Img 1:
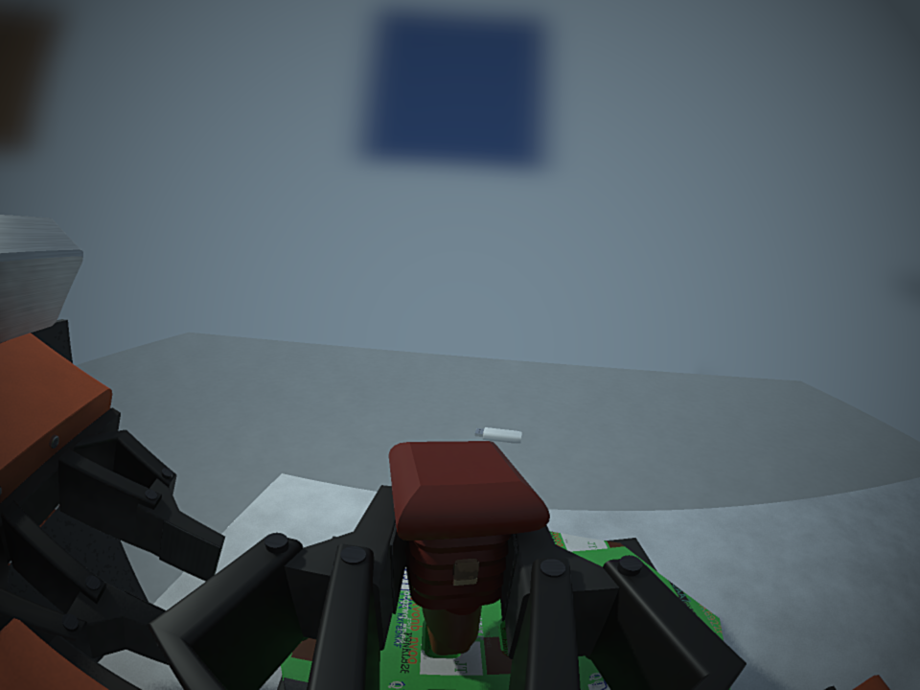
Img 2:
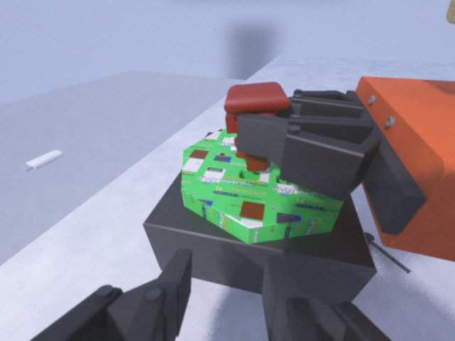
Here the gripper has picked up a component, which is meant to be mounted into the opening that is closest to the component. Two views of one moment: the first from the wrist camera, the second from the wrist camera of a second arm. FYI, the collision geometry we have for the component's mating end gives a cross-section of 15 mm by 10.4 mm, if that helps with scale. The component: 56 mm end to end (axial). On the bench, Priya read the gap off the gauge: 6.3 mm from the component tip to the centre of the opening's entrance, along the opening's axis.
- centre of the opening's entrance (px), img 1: [442, 637]
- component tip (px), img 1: [447, 636]
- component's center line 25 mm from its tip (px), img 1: [452, 572]
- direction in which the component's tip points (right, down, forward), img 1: [-0.06, 0.99, 0.11]
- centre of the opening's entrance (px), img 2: [250, 174]
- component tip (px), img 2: [256, 167]
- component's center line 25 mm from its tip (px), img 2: [255, 136]
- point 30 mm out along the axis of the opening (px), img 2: [252, 138]
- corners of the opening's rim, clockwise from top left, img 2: [241, 169], [260, 171], [259, 180], [238, 177]
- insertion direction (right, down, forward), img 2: [0.00, 0.80, 0.60]
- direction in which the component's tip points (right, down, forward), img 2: [0.09, 0.81, 0.58]
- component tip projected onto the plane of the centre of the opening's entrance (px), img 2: [256, 174]
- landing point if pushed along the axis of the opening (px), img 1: [446, 648]
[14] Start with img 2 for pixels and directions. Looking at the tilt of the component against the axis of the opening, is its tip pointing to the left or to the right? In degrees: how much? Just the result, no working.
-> 5° right
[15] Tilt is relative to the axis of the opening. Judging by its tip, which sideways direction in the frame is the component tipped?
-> Right
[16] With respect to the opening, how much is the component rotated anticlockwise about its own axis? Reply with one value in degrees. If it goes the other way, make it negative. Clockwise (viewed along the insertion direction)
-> 10
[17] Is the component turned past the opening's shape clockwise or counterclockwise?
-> counterclockwise
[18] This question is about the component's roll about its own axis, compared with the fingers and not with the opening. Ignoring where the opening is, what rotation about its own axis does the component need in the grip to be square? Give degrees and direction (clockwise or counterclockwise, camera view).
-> 13° clockwise
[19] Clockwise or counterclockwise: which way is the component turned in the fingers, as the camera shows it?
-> counterclockwise
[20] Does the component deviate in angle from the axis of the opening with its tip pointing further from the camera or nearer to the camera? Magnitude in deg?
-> 1° nearer
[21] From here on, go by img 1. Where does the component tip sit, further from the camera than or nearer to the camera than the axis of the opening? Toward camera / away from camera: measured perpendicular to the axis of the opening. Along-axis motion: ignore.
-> nearer
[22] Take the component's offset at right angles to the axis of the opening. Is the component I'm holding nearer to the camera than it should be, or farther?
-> It's nearer than it should be.
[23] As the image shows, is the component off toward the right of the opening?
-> Yes
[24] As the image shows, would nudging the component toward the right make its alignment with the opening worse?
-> Yes
